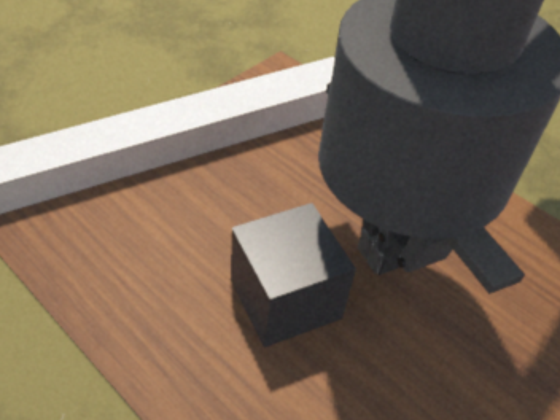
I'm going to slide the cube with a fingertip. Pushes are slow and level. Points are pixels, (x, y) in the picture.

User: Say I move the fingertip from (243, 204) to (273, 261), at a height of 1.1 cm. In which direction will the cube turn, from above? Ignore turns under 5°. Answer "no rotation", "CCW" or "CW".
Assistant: no rotation
